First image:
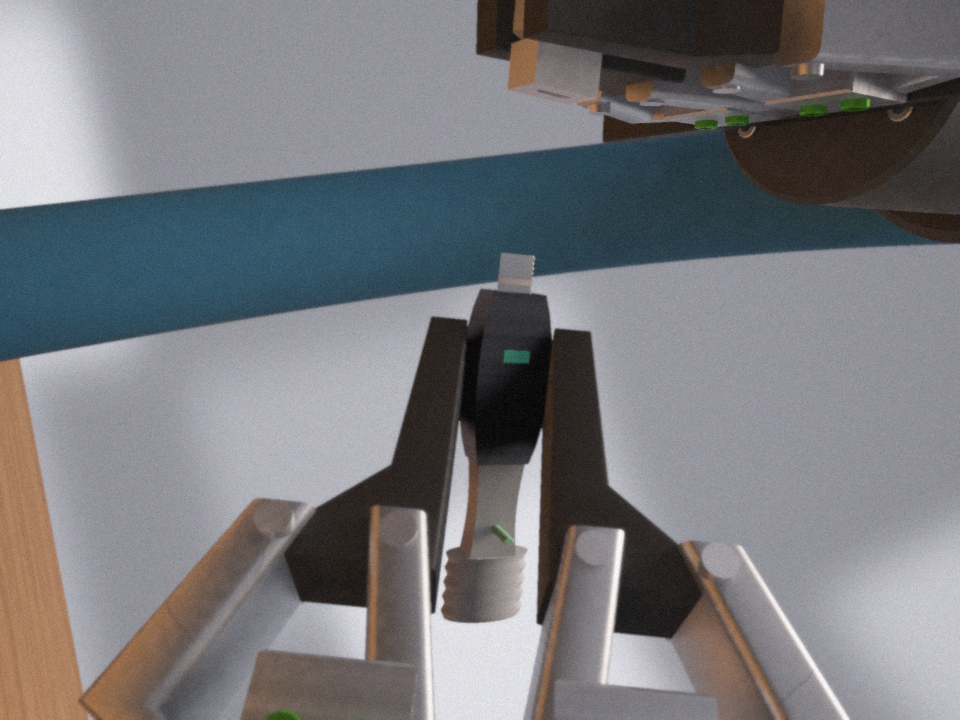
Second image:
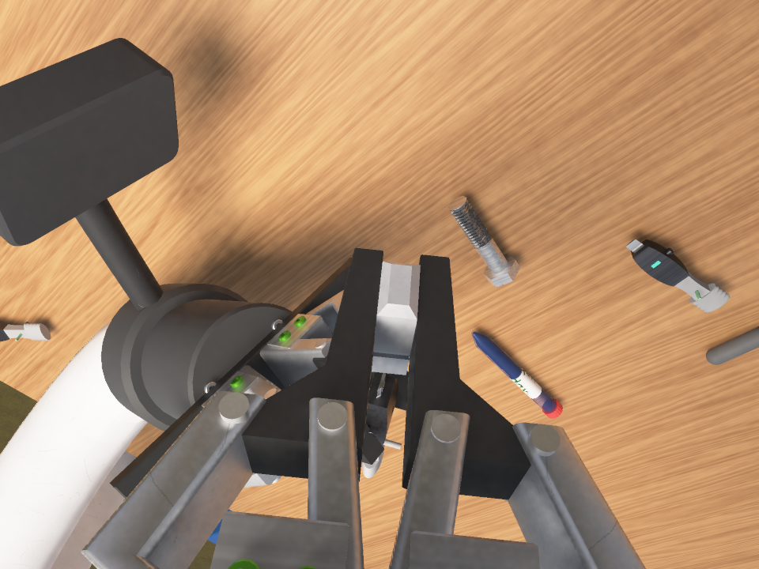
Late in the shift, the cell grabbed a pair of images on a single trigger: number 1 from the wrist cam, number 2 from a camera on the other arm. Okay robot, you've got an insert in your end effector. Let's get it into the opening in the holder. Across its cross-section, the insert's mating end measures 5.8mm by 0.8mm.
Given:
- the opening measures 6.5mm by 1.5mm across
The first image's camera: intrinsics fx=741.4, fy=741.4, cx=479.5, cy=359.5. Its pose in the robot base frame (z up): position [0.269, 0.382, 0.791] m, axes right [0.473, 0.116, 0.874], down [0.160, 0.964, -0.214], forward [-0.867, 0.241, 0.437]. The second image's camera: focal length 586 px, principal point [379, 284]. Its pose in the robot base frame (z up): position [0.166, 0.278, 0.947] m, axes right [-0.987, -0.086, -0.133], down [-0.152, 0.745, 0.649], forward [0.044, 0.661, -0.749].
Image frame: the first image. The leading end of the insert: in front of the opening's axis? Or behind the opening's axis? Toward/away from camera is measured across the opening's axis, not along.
In front

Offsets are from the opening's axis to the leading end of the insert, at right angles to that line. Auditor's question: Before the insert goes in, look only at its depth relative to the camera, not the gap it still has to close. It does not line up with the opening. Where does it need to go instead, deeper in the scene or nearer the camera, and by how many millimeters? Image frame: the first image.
Deeper in the scene, 3 mm

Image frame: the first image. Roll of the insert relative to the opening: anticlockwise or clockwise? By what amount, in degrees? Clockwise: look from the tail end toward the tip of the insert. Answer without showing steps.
Anticlockwise, 11 degrees

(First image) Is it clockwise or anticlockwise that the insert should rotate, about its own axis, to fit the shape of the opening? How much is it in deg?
Clockwise, 11 degrees

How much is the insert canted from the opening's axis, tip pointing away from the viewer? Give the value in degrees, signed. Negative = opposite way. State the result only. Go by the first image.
0

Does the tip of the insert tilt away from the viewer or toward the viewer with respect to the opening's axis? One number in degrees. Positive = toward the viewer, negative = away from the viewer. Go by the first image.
0
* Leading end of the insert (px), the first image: [516, 254]
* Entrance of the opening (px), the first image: [552, 94]
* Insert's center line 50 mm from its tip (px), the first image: [486, 557]
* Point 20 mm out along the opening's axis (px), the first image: [539, 223]
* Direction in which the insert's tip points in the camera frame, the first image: [0.09, -0.99, -0.14]
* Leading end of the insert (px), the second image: [382, 380]
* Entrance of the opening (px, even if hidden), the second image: [391, 347]
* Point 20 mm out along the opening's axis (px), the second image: [385, 387]
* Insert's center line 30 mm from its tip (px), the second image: [377, 424]
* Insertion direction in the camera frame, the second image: [0.05, -0.57, -0.82]
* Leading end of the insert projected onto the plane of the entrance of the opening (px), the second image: [388, 330]
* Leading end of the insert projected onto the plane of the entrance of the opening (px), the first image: [533, 87]
